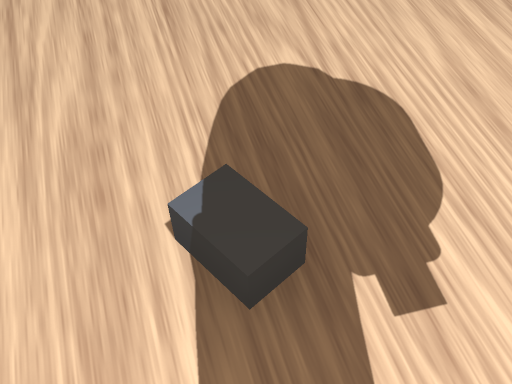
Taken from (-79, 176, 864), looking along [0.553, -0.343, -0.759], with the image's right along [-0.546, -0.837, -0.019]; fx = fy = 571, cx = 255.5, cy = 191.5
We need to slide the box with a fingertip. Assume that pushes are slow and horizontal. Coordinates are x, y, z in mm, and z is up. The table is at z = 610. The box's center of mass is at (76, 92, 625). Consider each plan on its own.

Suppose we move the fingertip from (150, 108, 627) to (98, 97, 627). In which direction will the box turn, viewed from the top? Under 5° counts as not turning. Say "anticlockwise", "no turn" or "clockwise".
no turn

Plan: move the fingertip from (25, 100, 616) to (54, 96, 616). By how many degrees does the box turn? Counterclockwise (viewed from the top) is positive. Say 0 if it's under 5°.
0

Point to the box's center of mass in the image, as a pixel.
(237, 233)

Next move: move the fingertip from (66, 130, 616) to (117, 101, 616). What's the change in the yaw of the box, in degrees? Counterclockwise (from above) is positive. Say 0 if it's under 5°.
-24
